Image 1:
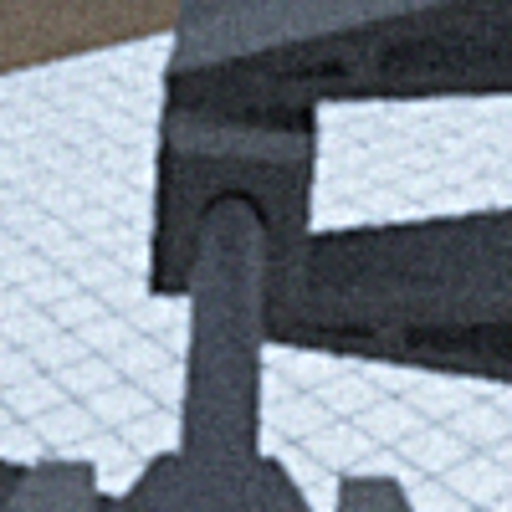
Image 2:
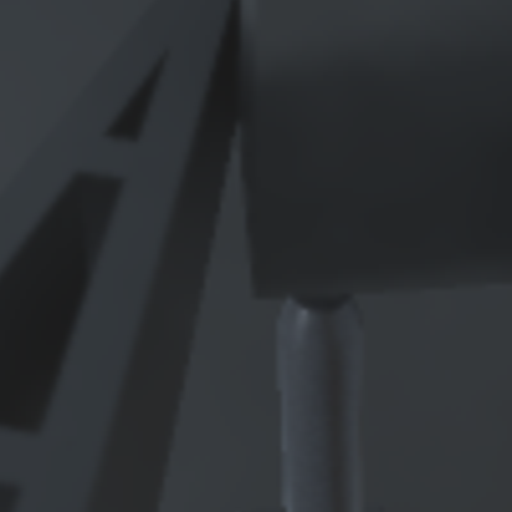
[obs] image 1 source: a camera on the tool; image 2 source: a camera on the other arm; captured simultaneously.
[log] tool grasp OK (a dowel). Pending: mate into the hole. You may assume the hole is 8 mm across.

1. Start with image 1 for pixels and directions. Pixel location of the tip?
(230, 219)

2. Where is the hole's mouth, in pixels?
(232, 223)

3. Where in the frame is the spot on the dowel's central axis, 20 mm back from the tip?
(226, 317)

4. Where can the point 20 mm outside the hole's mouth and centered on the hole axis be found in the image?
(225, 310)

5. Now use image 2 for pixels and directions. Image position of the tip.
(320, 291)

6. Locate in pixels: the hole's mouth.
(378, 230)

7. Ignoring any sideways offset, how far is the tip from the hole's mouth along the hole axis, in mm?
8 mm

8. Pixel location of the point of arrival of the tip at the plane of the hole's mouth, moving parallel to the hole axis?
(323, 231)

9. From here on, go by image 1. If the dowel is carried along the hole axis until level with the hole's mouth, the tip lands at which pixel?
(233, 188)

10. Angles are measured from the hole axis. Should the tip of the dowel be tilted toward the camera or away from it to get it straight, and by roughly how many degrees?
Away from the camera, 2.1°

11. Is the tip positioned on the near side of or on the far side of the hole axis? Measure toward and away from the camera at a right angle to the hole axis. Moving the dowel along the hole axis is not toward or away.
near side

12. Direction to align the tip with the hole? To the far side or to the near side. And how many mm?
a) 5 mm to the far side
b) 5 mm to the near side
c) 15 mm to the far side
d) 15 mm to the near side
a

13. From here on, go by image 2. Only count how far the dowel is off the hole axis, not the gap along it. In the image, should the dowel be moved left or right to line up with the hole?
Right

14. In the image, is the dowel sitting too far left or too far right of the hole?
Left
